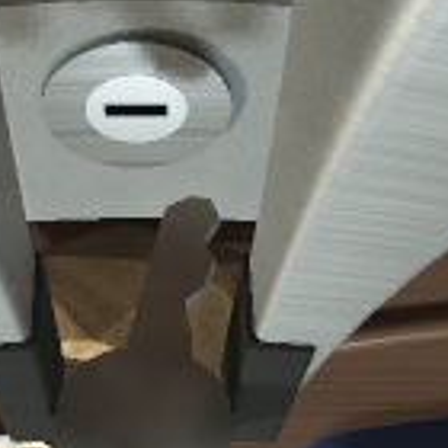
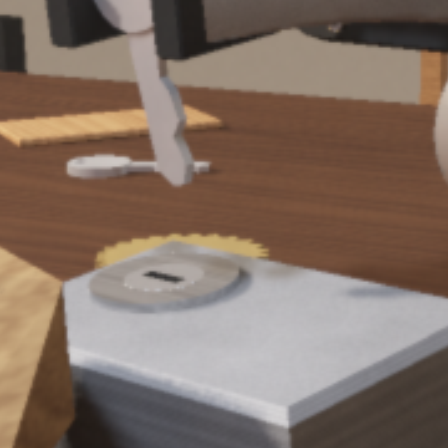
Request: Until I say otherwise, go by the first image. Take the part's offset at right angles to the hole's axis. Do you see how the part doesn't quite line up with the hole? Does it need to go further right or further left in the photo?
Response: It needs to go further left.

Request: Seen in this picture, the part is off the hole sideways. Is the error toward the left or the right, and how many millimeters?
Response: Toward the right, 8.2 mm

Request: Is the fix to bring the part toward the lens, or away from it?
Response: Toward the lens, 1.1 mm.

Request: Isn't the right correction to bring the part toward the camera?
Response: Yes

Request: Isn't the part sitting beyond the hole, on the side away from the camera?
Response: Yes

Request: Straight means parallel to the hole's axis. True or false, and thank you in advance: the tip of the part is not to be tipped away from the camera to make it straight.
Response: True

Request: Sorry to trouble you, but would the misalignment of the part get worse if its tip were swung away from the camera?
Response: Yes

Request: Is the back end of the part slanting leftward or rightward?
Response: It slants leftward.

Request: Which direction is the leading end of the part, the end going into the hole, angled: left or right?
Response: right

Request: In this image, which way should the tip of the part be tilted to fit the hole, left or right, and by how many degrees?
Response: Left, 12 degrees
